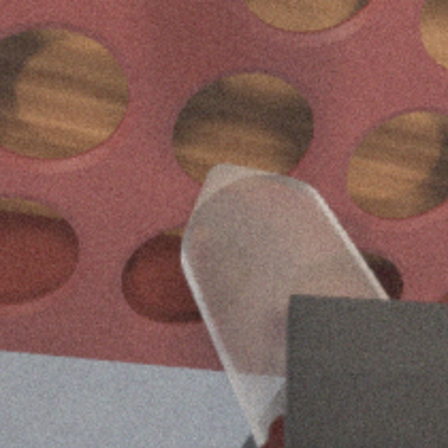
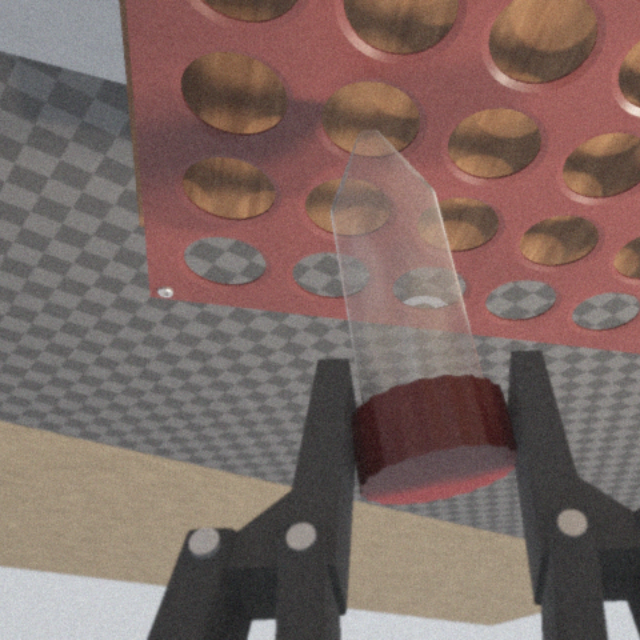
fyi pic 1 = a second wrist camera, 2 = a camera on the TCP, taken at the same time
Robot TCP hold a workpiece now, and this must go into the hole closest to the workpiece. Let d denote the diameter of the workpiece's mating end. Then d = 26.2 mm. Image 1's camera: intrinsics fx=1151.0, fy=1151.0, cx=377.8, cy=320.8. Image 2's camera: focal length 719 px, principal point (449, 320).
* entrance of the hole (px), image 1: (245, 138)
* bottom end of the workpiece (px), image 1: (223, 179)
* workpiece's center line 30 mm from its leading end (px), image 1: (269, 265)
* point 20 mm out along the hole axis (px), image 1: (266, 203)
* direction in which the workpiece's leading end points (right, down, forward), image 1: [-0.35, -0.55, 0.75]
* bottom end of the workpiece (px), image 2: (369, 138)
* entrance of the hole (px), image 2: (371, 124)
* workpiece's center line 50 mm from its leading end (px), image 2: (403, 299)
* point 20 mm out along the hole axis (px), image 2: (370, 176)
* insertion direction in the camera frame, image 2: [-0.05, -0.83, 0.55]
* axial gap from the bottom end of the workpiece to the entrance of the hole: 12.4 mm
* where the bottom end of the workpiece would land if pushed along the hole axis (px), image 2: (369, 106)
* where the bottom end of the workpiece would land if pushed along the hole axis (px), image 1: (211, 139)

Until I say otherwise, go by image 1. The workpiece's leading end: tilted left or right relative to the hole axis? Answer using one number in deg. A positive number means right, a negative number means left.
-6

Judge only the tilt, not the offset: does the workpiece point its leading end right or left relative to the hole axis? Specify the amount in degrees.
left, 6°

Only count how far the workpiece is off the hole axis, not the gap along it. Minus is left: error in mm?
-6.0 mm

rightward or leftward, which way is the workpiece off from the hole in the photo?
leftward

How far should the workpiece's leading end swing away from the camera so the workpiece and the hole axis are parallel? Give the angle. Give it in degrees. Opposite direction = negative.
-8

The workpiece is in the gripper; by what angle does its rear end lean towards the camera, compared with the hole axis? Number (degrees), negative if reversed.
8

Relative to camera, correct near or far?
Far

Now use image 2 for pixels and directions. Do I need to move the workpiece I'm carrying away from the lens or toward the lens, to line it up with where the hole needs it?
I need to move it away from the lens.
